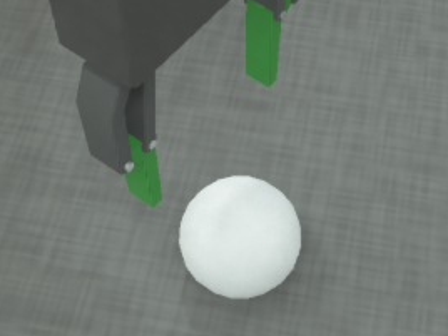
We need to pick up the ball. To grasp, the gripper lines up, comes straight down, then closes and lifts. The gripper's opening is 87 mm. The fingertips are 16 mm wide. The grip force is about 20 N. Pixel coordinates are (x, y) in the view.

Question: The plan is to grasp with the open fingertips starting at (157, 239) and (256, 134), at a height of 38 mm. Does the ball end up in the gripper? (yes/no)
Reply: no
